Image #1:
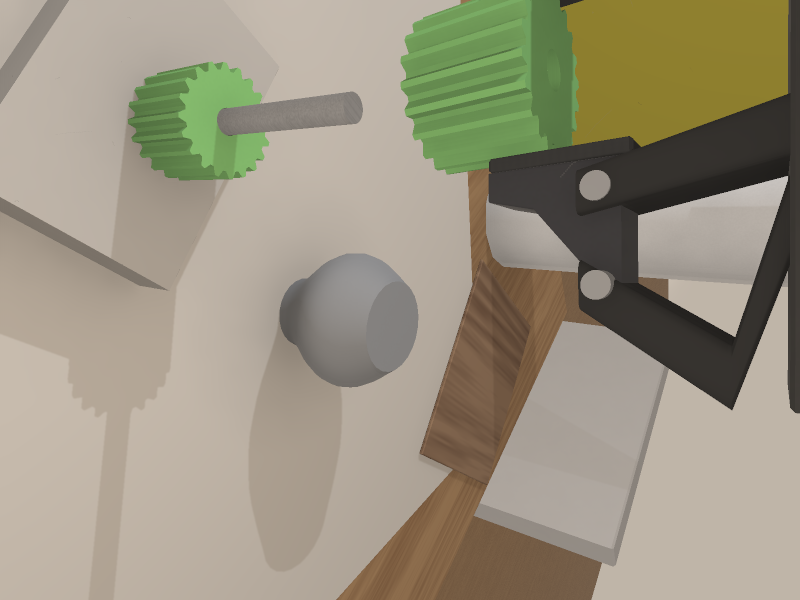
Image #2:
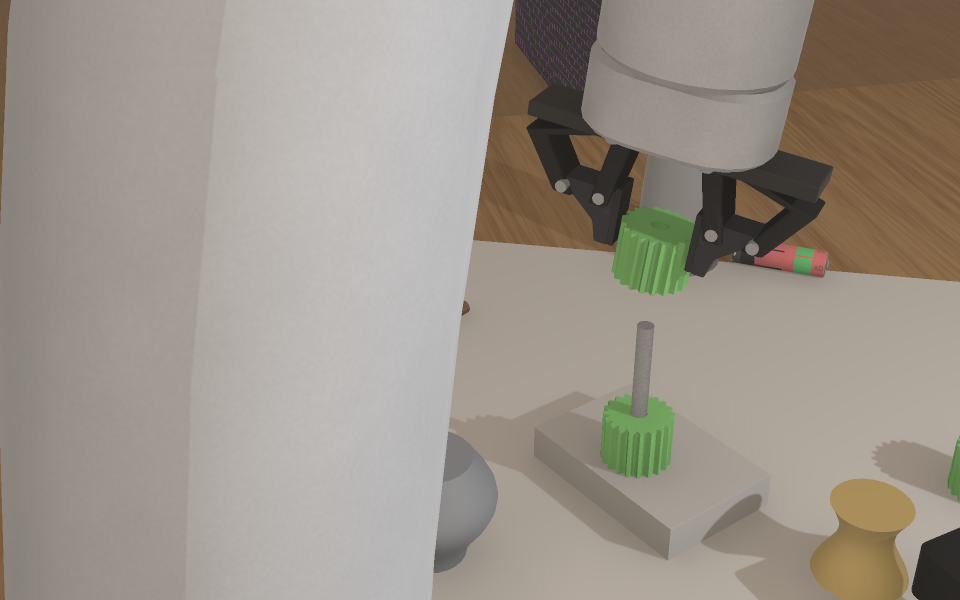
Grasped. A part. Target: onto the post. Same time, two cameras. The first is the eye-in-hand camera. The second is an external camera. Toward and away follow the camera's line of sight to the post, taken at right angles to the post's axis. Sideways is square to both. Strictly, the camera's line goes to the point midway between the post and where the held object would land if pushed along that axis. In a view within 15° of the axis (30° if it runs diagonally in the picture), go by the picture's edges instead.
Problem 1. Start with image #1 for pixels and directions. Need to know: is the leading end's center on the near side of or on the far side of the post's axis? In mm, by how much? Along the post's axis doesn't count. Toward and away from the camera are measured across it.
0.0 mm

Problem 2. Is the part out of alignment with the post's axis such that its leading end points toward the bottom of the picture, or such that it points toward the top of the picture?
down

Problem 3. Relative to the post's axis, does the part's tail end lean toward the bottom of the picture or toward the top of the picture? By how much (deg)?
up, 6°

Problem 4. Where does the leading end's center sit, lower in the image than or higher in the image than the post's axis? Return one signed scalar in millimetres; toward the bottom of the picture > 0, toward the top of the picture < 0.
0.1
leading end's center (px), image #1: (442, 98)
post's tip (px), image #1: (353, 107)
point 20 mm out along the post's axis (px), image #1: (433, 98)
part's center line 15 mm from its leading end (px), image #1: (515, 80)
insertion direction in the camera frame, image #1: [-0.82, -0.12, 0.56]
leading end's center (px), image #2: (649, 275)
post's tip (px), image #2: (645, 325)
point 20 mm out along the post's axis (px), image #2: (649, 280)
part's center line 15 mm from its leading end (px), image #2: (656, 241)
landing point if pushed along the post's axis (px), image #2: (645, 325)
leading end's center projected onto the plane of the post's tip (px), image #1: (353, 108)

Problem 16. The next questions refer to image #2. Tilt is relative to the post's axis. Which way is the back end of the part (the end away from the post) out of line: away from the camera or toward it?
Toward it

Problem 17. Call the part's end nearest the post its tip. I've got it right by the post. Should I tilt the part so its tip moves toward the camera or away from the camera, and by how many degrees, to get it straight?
Tip toward the camera, 2°
